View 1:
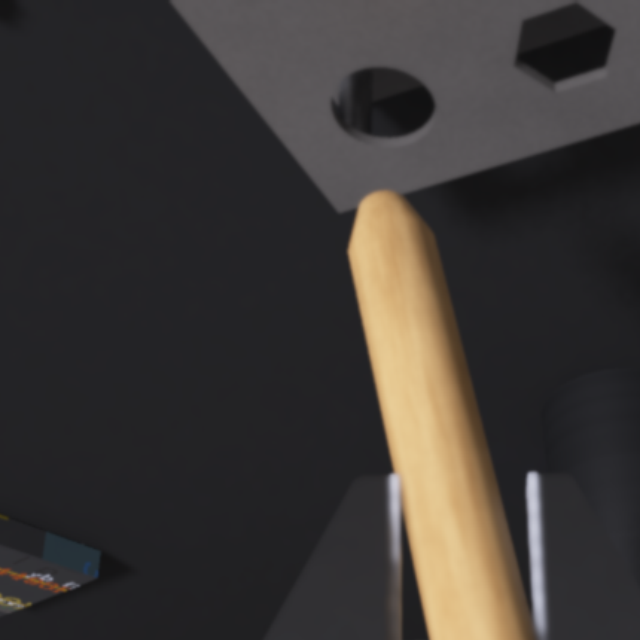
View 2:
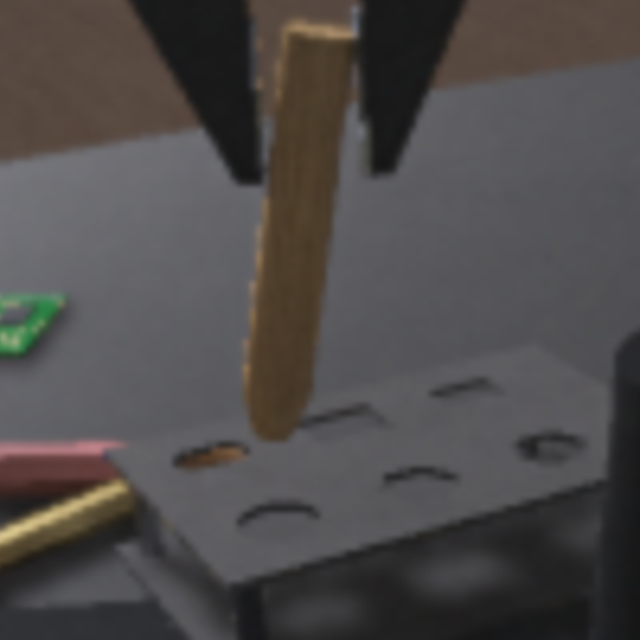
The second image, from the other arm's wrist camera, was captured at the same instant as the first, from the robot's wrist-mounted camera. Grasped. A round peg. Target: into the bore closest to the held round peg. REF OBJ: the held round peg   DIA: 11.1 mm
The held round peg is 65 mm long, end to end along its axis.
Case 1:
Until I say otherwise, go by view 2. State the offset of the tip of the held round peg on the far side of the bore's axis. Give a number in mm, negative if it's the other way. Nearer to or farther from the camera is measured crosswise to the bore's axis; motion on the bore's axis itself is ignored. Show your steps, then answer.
View 2: tip at (271, 434), bore at (279, 521)
View 1: tip at (383, 209), bore at (383, 108)
Let g be the gap along the axis, d the offset away from view 2's camera, and s the offset to the right in view 2
s ≈ 0.0 mm
In view 2 it looks 14.0 mm out along the axis: 0.89 g + 0.45 d = 14.0
In view 1 it looks 12.2 mm out along the axis: 0.7 g - 0.71 d - 0.08 s = 12.2
Solving: g = 16.3 mm, d = -1.1 mm
So: -1.1
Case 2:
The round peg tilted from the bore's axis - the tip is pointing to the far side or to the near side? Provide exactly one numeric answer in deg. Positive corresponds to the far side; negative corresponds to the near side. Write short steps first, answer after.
If it were straight, the round peg would be seen about 66° from end-on
It's seen about 69° from end-on
Its tail end leans 69 - 66 = 3° to the far side, so its tip points to the near side
So: -3
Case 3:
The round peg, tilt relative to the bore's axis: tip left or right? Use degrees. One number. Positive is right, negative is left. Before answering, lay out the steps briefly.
Tip at (271, 434)
50 mm back along its center line: (308, 129)
If it were straight, that would be at (247, 132)
The difference has a component of 61.7 px right
At about 6.58 px/mm, that's 61.7 / 6.58 = 9.4 mm
Its tail end leans asin(9.4 / 50) = 11° that way, so its tip points left
So: -11
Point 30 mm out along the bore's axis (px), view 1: (381, 291)
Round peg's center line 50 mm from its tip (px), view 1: (460, 542)
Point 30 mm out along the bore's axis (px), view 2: (264, 351)
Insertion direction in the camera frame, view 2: [0.07, 0.93, 0.35]
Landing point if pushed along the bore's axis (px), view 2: (279, 524)
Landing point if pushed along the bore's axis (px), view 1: (384, 114)
